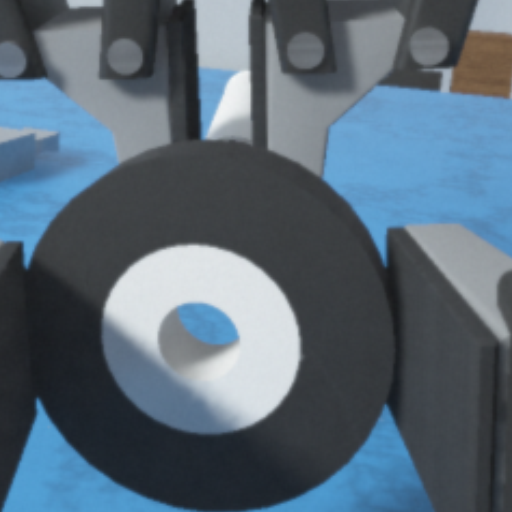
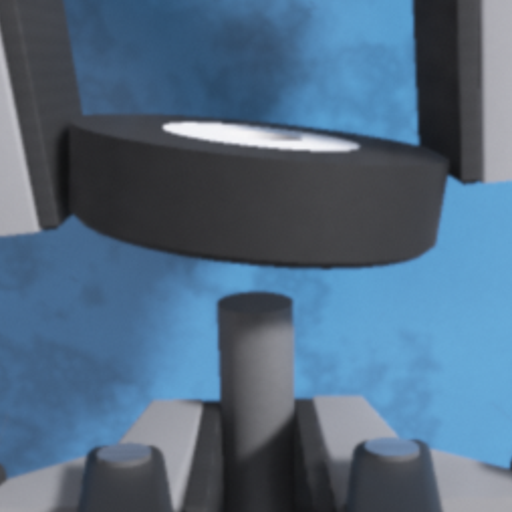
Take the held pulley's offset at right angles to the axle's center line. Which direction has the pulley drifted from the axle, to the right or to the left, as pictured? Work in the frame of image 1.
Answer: It has drifted to the right.
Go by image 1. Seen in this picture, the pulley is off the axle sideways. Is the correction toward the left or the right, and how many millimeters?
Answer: Toward the left, 1 mm
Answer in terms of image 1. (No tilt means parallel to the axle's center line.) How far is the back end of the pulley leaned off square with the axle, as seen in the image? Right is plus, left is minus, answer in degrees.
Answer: -6.5°
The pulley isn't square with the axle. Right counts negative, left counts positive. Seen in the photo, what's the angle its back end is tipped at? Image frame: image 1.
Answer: 6.5°
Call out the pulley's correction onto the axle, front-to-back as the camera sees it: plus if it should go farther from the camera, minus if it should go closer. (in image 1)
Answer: -5 mm
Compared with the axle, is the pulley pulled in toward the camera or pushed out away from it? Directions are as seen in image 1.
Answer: Pushed out
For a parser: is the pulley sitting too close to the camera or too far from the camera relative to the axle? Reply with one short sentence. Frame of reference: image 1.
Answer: It is too far from the camera.
